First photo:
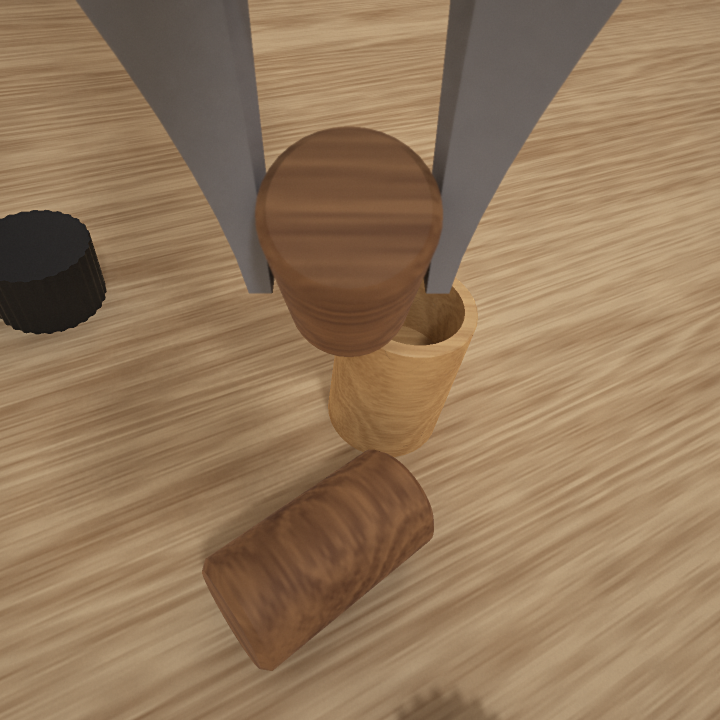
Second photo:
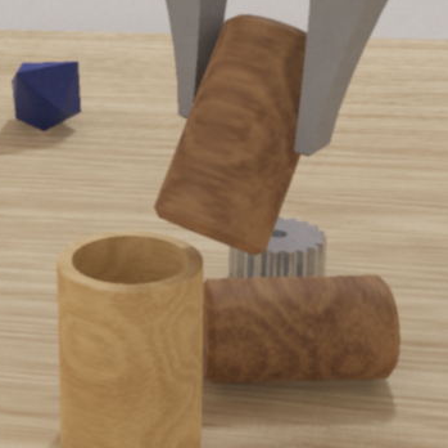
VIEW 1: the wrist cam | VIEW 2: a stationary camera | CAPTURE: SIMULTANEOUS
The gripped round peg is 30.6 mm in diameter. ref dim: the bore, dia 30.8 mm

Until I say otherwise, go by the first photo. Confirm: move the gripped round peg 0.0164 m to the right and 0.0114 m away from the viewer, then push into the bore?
No. Swing the gripped round peg's tail end 30° away from the viewer, pivoting on its lower end. Then make that move, and push it straight in.
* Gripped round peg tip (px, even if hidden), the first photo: (349, 299)
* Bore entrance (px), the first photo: (410, 303)
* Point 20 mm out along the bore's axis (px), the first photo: (425, 248)
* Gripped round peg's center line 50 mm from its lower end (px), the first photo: (349, 223)
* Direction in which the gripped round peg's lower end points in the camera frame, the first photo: [0.00, 0.16, 0.99]
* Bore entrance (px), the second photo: (130, 258)
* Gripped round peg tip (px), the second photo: (206, 236)
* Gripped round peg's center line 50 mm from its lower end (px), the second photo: (273, 56)
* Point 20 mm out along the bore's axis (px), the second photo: (129, 185)
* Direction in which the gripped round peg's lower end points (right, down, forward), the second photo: [-0.37, 0.92, -0.14]
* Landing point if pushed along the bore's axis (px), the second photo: (206, 265)
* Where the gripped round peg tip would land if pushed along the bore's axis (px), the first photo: (346, 320)

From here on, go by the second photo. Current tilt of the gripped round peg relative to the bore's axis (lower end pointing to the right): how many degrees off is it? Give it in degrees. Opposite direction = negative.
-21

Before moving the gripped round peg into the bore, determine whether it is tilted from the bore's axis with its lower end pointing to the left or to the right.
Left
